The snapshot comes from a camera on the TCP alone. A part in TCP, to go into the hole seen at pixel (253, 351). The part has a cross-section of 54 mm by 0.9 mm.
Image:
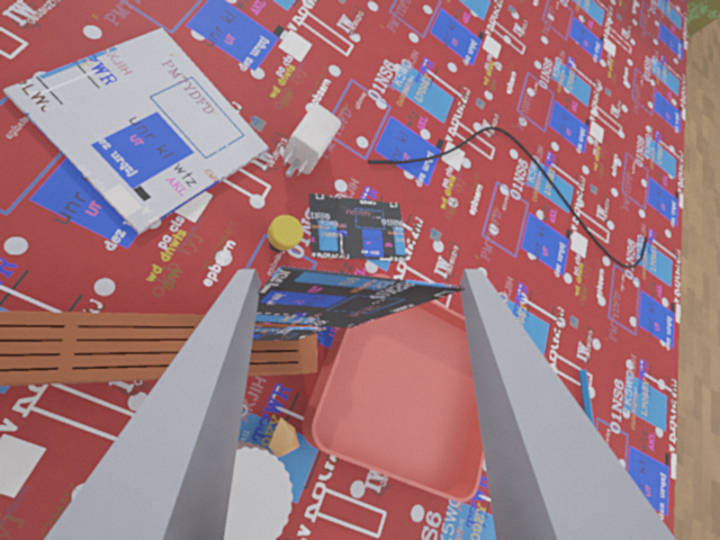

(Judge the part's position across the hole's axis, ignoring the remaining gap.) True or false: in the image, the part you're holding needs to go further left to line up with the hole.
True
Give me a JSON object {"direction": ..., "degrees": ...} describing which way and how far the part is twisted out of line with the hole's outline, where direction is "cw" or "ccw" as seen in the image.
{"direction": "cw", "degrees": 2}
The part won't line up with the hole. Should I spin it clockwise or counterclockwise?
Spin it 2° counterclockwise.
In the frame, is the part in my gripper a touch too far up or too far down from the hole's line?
up
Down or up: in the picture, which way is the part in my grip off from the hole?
up
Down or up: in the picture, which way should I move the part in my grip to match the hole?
down
